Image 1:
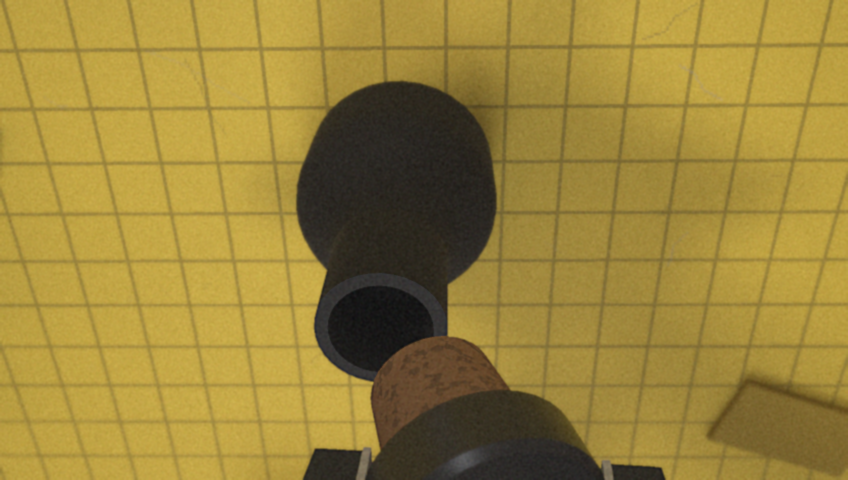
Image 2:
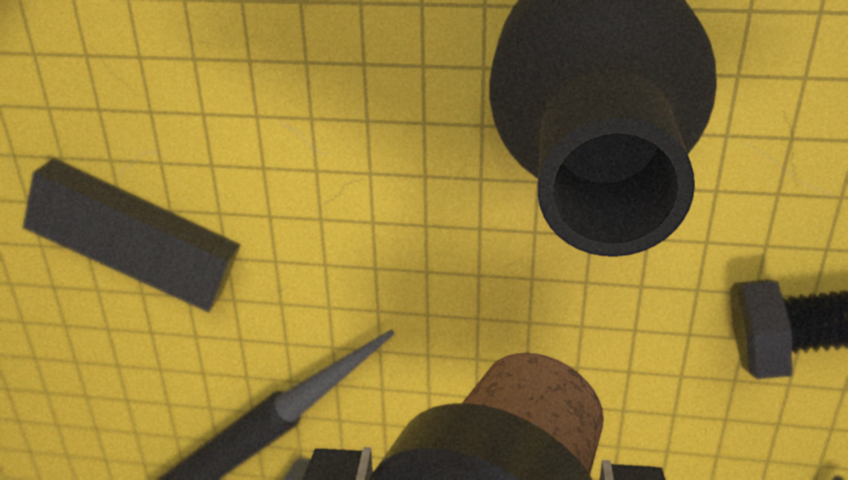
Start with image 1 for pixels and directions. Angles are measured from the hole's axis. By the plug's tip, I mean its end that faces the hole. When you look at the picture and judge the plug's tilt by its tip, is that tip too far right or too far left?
The tip is too far left.
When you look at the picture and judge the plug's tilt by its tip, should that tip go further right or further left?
The tip should go further right.
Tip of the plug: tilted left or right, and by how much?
Left by 17°
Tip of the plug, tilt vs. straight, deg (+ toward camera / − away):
-2°
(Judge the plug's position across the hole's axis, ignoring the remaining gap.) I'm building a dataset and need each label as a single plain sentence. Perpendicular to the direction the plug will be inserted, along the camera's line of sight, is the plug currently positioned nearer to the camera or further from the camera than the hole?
It is positioned nearer to the camera.
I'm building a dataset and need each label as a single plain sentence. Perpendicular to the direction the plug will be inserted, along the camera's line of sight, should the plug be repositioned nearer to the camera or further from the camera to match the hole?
It should be repositioned further from the camera.
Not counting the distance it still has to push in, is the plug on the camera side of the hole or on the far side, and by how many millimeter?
On the camera side, 17 mm.
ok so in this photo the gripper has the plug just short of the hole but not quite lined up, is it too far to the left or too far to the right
too far to the right
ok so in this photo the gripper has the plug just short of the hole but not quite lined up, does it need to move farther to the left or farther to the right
farther to the left
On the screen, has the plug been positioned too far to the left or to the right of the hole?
It has been positioned too far to the right.
